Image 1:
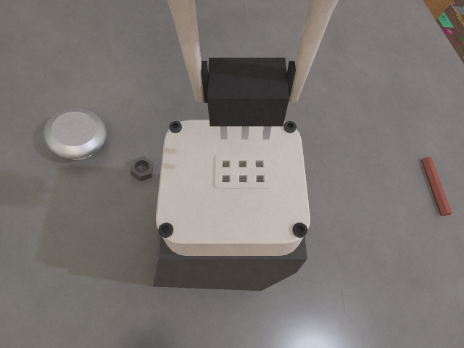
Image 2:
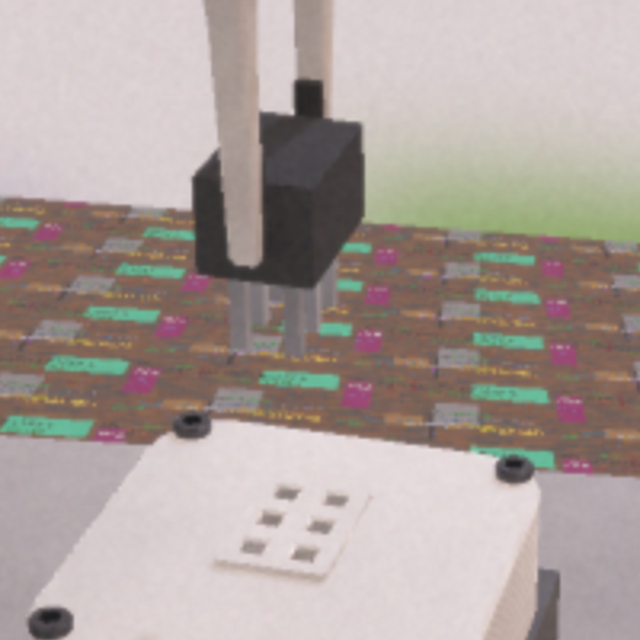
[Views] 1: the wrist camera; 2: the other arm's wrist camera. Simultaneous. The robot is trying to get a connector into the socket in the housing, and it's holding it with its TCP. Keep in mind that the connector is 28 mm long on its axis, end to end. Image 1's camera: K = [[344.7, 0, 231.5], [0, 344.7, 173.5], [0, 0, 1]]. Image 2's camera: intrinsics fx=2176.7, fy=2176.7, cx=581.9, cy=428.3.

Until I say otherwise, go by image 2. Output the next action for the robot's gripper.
It's lined up and straight, so slide it straight in.
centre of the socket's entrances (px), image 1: x=242, y=170
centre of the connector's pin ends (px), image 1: x=244, y=128
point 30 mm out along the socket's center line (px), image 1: x=244, y=134
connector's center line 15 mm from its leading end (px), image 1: x=246, y=103
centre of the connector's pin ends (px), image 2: x=285, y=325
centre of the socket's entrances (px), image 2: x=294, y=521
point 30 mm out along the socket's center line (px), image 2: x=289, y=349
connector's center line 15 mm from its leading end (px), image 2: x=282, y=231
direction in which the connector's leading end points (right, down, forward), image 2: [-0.04, 0.87, 0.50]
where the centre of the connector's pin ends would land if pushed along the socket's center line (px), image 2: x=292, y=521
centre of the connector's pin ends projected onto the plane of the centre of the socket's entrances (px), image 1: x=242, y=169
